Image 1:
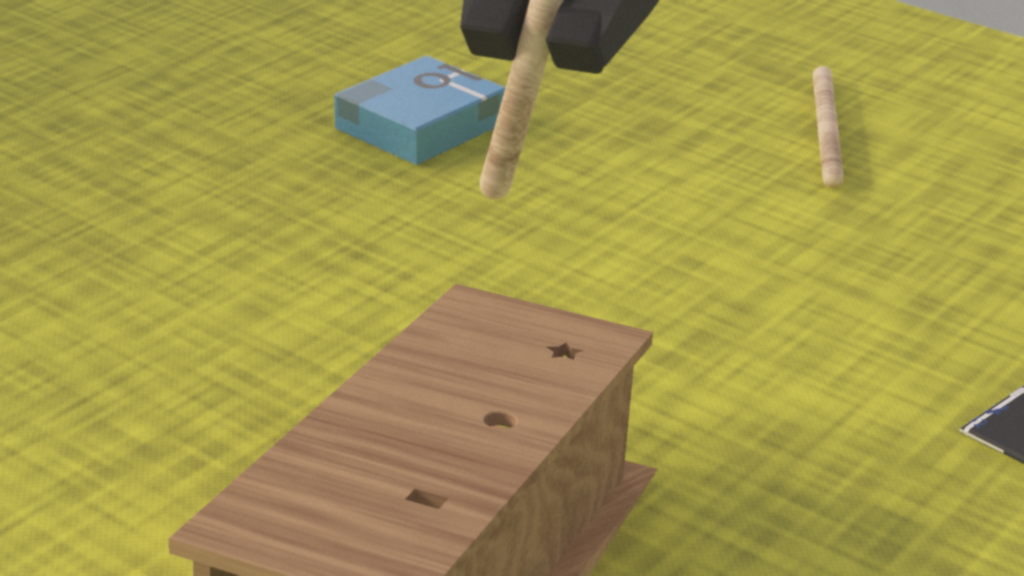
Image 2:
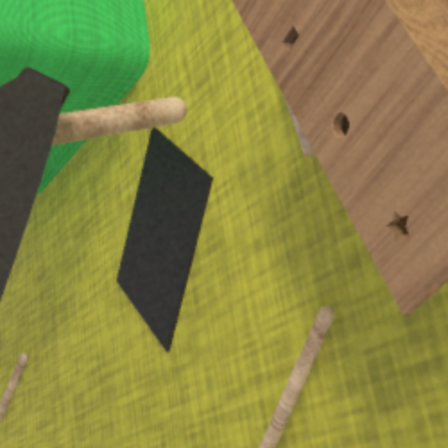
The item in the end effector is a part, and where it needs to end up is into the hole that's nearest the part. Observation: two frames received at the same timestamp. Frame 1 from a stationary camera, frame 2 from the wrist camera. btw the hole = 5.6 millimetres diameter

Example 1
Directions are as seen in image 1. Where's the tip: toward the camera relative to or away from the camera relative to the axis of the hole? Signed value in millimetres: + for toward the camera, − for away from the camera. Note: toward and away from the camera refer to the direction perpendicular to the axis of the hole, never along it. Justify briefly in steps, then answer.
Image 1: tip at (491, 197), hole at (500, 419)
Image 2: tip at (185, 108), hole at (340, 125)
Let g be the gap along the axis, d the offset away from image 1's camera, and s the offset to the right in image 1
s ≈ -3.6 mm
In image 1 it looks 35.5 mm out along the axis: 0.87 g + 0.49 d = 35.5
In image 2 it looks 29.4 mm out along the axis: 0.74 g - 0.6 d + 0.31 s = 29.4
Solving: g = 41.0 mm, d = -0.3 mm
So: 0.3
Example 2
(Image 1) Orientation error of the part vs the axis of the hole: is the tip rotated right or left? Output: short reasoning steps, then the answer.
Tip at (491, 197)
30 mm back along its center line: (540, 25)
If it were straight, that would be at (501, 17)
The difference has a component of 38.8 px right
At about 6.51 px/mm, that's 38.8 / 6.51 = 6.0 mm
Its back end leans asin(6.0 / 30) = 12° that way, so its tip points left
So: left
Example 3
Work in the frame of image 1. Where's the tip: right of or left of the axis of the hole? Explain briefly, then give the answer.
Tip at (491, 197), hole at (500, 419)
Gap along the axis ≈ 41.1 mm
Pushed straight in, it lands at (478, 420)
Its miss has a component of 21.5 px left
Scale that way ≈ 5.9 px/mm
Offset = 21.5 / 5.9 = 3.6 mm
So: left
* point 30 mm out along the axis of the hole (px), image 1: (510, 259)
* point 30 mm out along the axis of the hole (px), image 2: (231, 126)
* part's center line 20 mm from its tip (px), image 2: (76, 126)
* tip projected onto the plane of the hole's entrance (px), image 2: (343, 110)
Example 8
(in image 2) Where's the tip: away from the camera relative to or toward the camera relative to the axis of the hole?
toward
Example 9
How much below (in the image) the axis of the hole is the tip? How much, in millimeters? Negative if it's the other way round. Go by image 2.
-3.5
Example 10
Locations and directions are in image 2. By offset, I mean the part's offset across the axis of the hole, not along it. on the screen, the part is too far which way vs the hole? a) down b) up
b
